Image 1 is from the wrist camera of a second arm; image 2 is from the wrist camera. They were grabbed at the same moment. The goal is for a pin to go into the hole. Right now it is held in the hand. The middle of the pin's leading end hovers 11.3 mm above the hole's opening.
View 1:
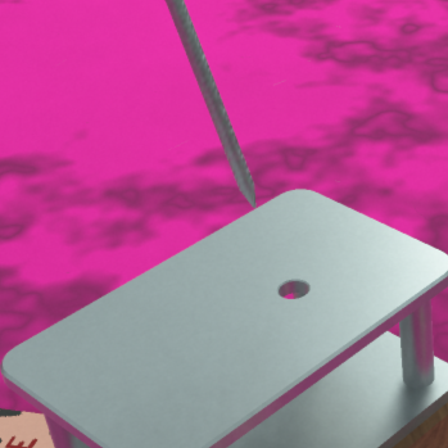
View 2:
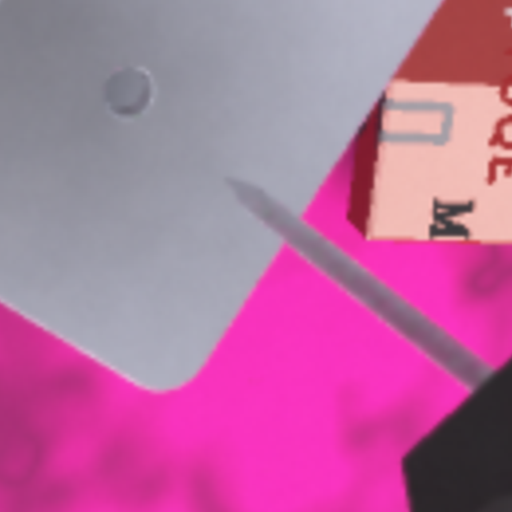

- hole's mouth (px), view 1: (293, 289)
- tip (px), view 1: (254, 207)
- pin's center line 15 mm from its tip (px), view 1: (216, 109)
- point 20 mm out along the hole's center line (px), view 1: (277, 167)
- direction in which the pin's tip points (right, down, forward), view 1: [0.24, 0.83, 0.51]
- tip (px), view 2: (227, 179)
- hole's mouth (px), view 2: (128, 92)
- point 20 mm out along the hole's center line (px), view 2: (206, 185)
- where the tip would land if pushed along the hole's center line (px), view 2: (183, 128)
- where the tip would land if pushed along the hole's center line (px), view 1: (264, 273)
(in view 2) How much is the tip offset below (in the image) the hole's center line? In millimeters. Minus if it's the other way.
+3
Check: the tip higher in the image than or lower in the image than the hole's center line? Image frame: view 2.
lower
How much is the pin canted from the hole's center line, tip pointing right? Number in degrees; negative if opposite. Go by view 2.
-13
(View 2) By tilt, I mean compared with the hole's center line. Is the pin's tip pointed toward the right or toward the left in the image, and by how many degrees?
Toward the left, 13°
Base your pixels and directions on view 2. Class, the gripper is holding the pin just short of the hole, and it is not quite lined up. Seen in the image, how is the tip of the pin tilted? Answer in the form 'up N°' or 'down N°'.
up 4°
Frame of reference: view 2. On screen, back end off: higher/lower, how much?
Lower, 4°
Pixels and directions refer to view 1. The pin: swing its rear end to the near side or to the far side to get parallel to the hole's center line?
near side
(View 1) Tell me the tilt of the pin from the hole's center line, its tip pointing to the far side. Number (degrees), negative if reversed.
-8
